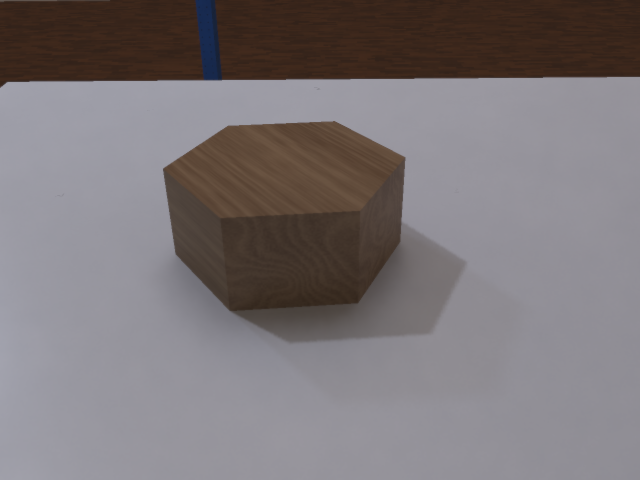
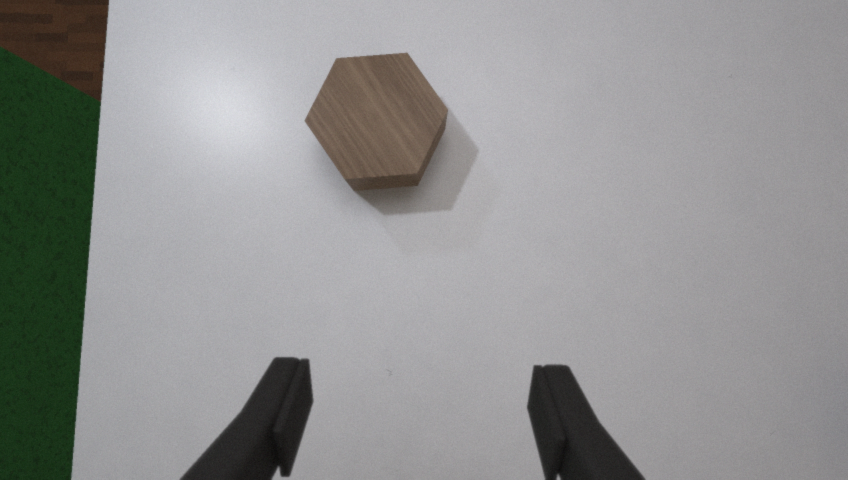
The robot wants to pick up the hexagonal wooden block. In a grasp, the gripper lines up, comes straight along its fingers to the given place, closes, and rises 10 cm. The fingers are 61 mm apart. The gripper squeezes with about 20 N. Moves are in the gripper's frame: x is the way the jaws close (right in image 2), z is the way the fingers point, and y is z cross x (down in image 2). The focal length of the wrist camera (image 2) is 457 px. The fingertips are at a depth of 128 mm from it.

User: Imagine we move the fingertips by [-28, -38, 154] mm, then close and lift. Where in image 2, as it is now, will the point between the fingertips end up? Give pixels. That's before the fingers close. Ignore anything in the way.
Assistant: [377, 130]

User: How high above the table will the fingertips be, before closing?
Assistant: 31 mm

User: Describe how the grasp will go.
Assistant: A finger hits the hexagonal wooden block on the way in.

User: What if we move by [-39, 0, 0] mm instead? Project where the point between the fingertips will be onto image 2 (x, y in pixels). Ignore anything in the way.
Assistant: [282, 379]

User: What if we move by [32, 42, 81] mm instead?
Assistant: [488, 333]
